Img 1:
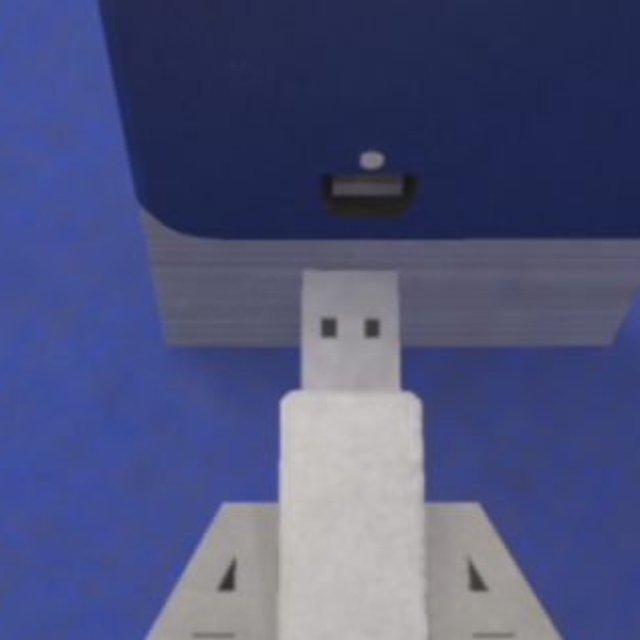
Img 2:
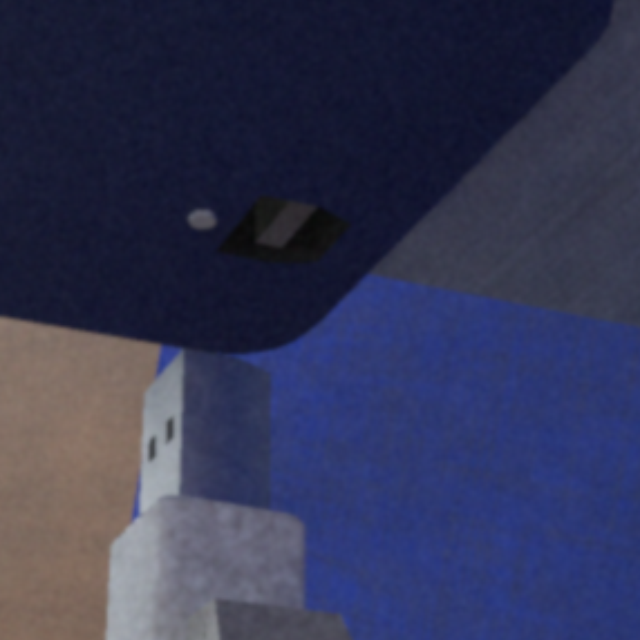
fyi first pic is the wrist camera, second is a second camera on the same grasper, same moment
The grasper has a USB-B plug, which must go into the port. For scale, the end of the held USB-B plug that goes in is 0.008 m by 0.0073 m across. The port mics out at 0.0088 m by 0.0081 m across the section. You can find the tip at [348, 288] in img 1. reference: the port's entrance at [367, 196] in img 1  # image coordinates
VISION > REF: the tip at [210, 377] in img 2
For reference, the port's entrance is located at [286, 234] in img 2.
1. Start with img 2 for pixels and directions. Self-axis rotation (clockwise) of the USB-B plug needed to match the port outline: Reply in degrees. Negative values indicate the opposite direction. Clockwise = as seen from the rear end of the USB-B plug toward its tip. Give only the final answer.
0

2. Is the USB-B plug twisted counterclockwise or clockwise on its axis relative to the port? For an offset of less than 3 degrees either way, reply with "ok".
ok

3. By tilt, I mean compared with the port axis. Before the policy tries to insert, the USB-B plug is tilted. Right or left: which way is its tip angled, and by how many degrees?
Right, 2 degrees

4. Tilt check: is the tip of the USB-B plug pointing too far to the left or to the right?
right

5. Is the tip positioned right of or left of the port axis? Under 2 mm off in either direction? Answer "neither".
Left

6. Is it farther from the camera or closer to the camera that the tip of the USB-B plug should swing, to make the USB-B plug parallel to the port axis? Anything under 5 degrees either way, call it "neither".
neither

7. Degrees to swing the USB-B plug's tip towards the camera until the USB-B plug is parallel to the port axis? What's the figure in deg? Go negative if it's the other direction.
0
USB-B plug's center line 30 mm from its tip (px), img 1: [350, 629]
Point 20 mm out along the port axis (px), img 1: [372, 396]
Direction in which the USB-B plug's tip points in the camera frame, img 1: [0.01, -0.91, 0.42]
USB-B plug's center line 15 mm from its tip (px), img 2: [205, 569]
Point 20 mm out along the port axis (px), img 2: [294, 475]
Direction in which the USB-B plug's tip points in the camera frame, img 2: [0.03, -0.92, 0.39]
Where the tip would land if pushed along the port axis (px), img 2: [208, 234]
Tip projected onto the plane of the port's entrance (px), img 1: [346, 166]

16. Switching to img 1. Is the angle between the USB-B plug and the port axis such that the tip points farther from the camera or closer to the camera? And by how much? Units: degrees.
Farther, 2 degrees

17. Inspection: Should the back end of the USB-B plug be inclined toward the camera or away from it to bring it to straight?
The back end should be inclined 2° away from the camera.

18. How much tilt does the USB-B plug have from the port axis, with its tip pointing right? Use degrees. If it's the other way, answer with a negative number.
1

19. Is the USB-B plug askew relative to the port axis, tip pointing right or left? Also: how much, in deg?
Right, 1 degree
